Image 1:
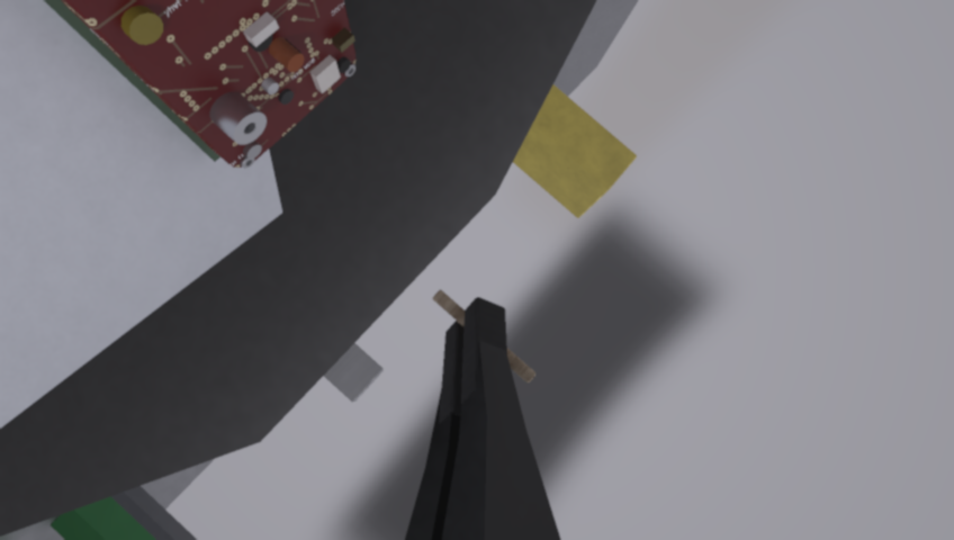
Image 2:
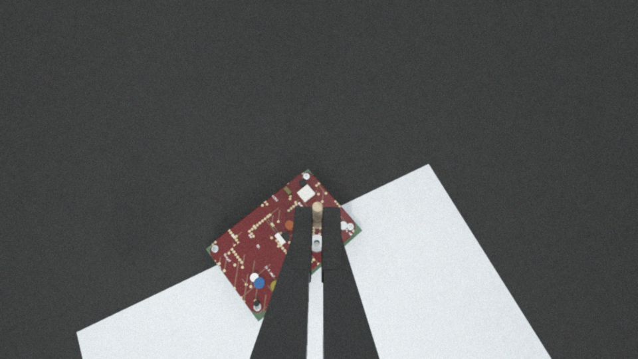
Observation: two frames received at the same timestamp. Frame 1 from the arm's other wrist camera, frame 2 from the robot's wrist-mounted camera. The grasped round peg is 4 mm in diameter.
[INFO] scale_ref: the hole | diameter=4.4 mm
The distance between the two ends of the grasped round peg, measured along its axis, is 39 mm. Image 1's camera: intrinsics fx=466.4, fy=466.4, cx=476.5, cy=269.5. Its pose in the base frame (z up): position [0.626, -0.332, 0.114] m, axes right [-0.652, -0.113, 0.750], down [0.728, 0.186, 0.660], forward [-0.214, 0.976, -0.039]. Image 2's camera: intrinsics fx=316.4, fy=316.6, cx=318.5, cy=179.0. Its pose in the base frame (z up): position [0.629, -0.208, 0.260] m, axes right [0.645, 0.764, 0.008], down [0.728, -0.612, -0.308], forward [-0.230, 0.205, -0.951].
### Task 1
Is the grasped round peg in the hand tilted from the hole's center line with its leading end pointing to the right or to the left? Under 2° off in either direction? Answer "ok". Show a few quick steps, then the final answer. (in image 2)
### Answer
Leading end at [317, 224]
30 mm back along its center line: [317, 211]
If it were straight, that would be at [317, 212]
The difference has a component of 0.0 px to the right
At about 2.47 px/mm, that's 0.0 / 2.47 = 0.0 mm
Its tail end leans asin(0.0 / 30) = 0° that way
=> ok
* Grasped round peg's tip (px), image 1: [436, 293]
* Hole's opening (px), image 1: [250, 128]
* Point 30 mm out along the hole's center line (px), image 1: [321, 191]
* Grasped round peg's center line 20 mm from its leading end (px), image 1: [485, 337]
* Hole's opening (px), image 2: [316, 243]
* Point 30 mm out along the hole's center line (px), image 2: [316, 237]
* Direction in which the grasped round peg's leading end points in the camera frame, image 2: [-0.01, 0.31, 0.95]
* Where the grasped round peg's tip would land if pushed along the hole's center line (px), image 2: [316, 243]
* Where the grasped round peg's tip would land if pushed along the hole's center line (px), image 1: [250, 129]
